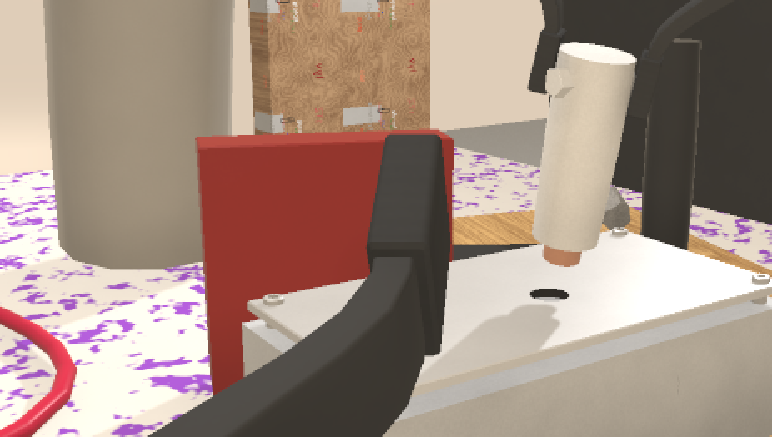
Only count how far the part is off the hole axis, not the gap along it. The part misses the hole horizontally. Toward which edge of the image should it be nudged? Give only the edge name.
left
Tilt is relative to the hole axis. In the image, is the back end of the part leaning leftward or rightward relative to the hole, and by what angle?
Rightward, 7.2°
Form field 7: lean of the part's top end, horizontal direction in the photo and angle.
Right, 7.2°
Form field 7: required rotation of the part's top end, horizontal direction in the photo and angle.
Left, 7.2°
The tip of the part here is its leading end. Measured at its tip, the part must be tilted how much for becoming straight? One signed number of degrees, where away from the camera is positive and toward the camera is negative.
-7.2°
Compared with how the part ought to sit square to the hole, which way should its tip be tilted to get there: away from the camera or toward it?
Toward it
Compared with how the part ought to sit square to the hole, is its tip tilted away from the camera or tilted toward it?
Away from the camera
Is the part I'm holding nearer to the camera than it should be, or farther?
It's farther than it should be.
